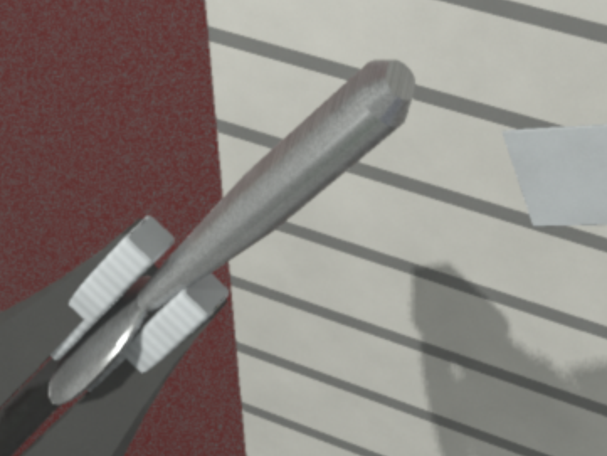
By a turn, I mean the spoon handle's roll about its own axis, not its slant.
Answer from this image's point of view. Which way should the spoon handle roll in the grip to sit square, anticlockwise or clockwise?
Clockwise

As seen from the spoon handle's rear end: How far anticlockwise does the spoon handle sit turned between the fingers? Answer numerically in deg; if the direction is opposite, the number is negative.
-17.9
